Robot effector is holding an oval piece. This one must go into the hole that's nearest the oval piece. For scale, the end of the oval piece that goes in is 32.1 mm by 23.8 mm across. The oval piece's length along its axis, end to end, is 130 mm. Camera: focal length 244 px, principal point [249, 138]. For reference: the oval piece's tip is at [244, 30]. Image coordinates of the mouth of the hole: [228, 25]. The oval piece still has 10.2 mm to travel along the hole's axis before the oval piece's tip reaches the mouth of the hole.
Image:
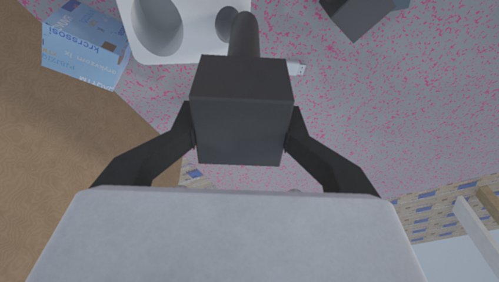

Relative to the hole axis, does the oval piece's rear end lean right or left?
left
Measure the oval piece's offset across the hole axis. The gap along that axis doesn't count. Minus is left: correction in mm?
-12.0 mm
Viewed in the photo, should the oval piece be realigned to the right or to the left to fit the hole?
Left
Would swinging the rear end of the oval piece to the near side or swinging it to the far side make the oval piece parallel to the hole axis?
far side
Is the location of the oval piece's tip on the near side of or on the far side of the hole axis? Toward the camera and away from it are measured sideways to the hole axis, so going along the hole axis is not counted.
far side
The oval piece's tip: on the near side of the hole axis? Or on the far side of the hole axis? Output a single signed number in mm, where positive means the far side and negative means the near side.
+4.6
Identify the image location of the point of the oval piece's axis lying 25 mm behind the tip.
[244, 43]
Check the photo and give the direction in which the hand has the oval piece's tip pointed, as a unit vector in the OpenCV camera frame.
[0.00, -0.71, 0.70]
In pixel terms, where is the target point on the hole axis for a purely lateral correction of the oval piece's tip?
[230, 30]
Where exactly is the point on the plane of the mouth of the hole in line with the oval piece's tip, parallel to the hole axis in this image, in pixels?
[243, 25]
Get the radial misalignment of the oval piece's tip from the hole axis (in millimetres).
12.9 mm
